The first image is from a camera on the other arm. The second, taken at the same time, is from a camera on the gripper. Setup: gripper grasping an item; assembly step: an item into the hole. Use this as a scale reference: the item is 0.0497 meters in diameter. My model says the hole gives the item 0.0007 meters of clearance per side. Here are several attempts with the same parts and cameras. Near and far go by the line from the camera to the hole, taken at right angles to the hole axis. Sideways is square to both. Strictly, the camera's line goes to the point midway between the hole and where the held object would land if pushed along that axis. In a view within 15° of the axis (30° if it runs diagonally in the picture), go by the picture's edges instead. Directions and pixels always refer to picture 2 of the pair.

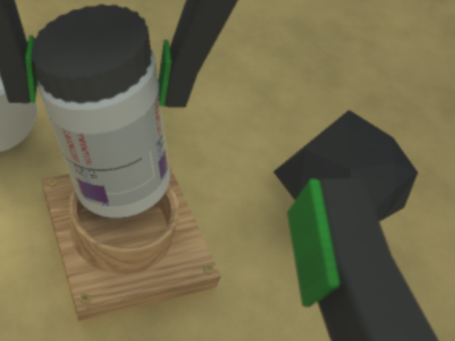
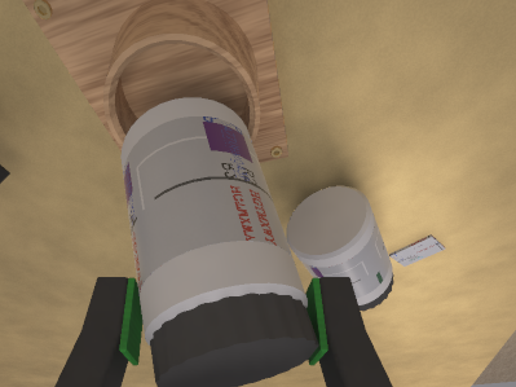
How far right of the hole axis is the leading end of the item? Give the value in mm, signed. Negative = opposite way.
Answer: 2.4
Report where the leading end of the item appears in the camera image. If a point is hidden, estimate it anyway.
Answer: (187, 156)

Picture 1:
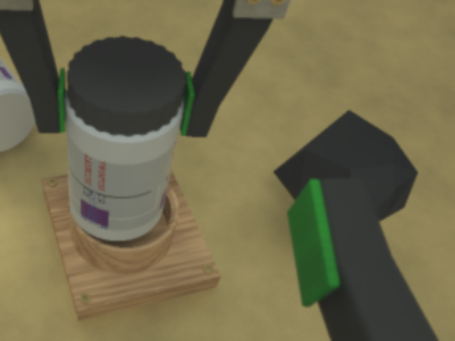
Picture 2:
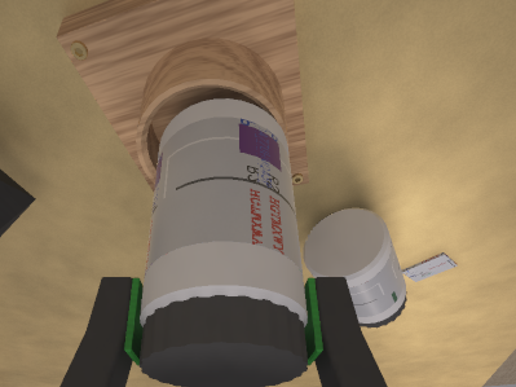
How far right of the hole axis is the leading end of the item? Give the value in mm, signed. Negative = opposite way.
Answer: 4.3
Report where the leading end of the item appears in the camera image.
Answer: (223, 157)

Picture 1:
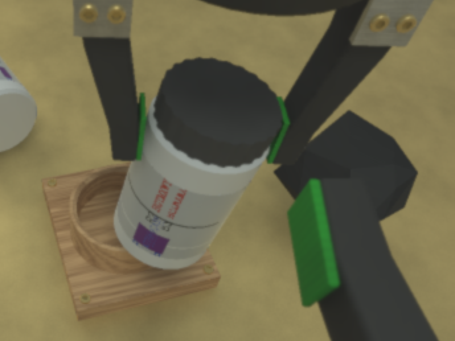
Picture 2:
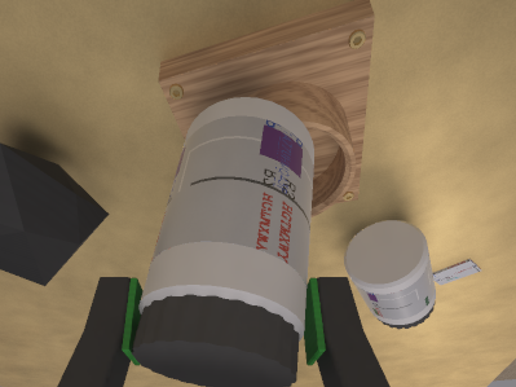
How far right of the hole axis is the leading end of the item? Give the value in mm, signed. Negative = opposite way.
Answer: -14.5
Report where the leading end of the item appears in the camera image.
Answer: (248, 156)

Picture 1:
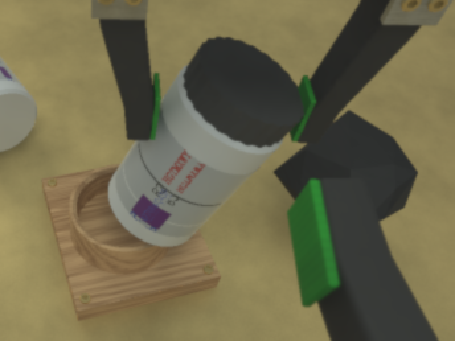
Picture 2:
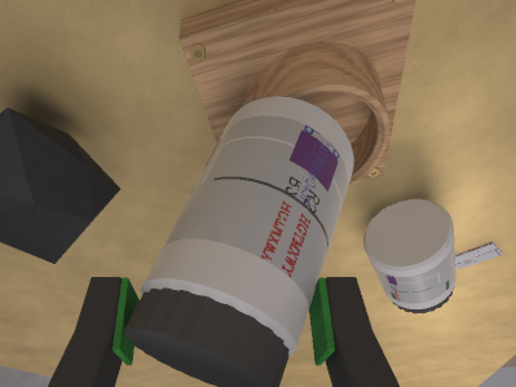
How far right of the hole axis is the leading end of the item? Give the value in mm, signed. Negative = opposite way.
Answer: -10.1
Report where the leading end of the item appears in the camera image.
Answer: (286, 157)

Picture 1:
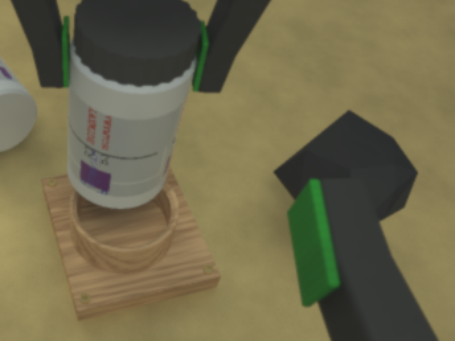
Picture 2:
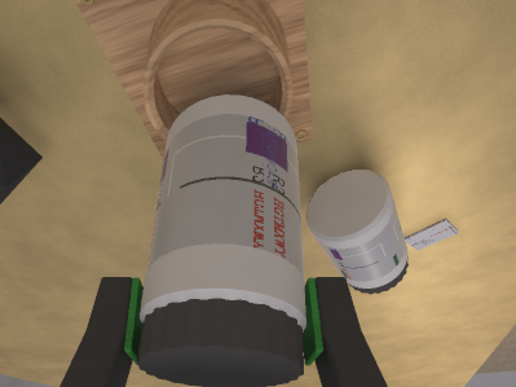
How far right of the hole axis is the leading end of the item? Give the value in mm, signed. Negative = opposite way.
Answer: 5.2
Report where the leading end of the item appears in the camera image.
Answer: (231, 153)

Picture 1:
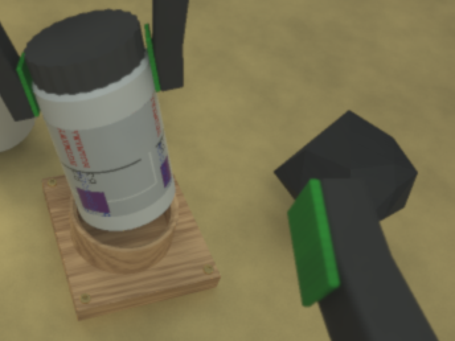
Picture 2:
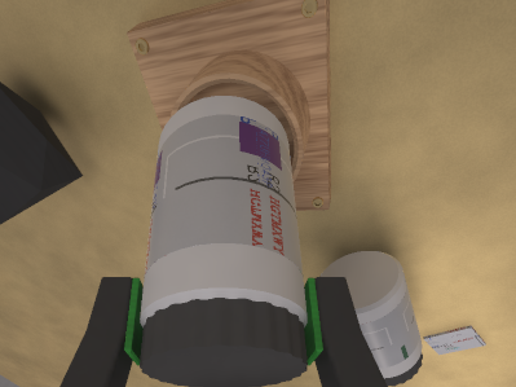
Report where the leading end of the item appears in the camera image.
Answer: (223, 154)
